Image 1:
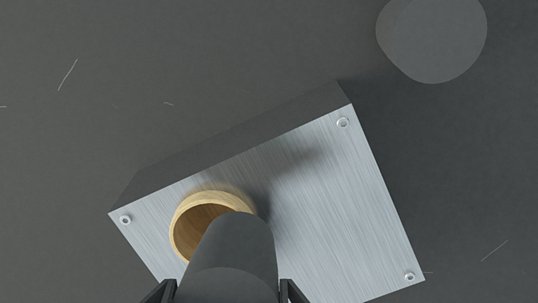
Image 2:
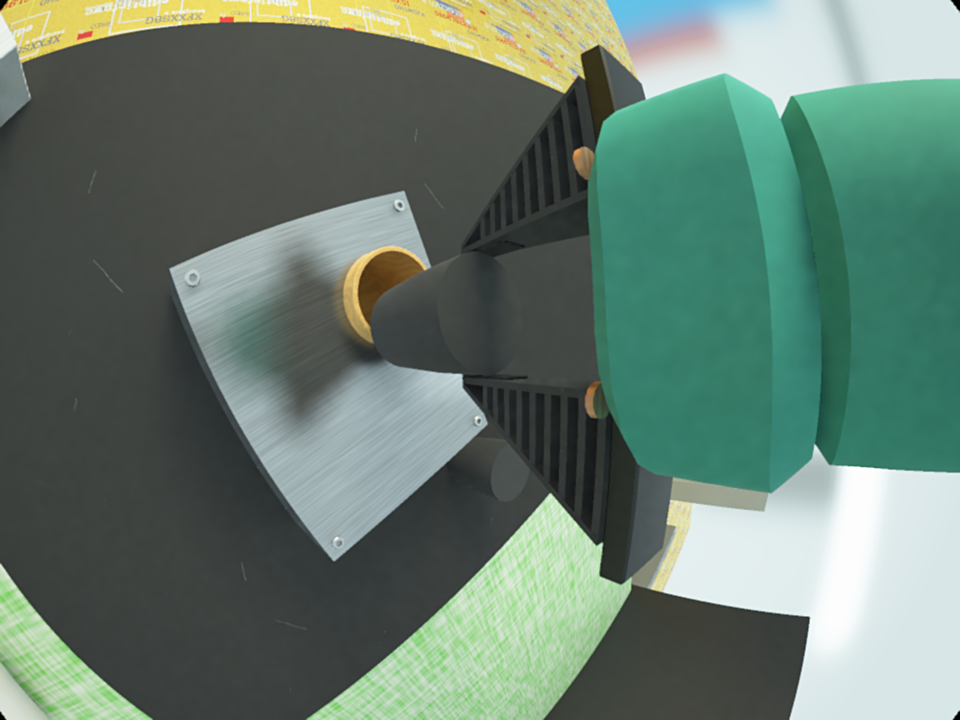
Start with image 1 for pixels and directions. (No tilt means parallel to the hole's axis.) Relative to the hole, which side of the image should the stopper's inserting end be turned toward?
Left

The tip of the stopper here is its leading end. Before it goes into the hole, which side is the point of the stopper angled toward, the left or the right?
It's angled toward the right.

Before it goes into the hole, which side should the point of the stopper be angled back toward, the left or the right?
It should be angled back toward the left.

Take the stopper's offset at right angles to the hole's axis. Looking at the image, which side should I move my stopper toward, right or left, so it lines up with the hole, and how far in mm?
Left, 10.8 mm

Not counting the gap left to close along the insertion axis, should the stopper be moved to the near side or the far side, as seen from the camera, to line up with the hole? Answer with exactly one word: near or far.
far

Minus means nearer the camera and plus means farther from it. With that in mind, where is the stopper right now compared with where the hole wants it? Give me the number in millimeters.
-2.6 mm
